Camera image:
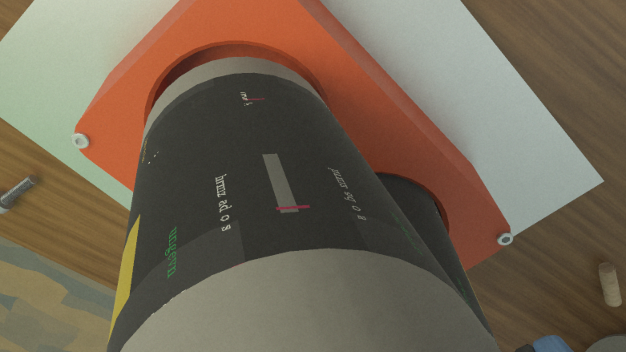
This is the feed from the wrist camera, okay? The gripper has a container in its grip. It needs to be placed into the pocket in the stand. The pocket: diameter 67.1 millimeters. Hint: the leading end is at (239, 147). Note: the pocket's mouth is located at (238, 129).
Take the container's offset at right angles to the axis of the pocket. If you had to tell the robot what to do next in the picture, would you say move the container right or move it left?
I'd say move it left.

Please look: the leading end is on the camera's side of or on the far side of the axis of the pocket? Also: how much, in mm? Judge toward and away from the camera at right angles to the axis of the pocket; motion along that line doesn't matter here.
Camera's side, 3.1 mm

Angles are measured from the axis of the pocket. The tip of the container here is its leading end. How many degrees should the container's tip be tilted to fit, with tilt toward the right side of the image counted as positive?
8°

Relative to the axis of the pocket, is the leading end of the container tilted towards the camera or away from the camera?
Away
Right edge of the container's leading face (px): (324, 149)
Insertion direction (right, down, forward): [0.00, -0.49, 0.87]
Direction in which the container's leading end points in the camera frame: [-0.14, -0.39, 0.91]
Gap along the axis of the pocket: 17.2 mm
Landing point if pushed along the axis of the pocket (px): (241, 122)
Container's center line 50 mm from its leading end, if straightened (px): (231, 246)
